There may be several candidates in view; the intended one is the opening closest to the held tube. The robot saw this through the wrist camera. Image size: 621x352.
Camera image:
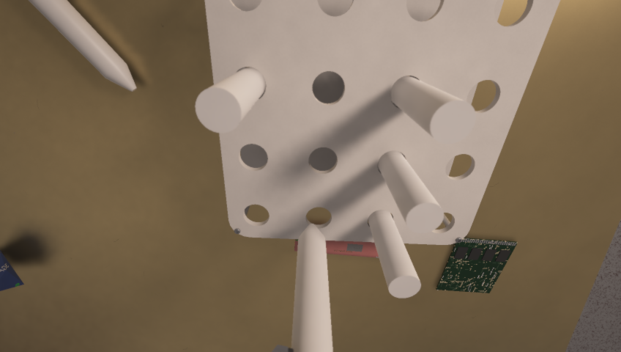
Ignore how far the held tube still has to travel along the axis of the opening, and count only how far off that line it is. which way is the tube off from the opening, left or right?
left

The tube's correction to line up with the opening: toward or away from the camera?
Away
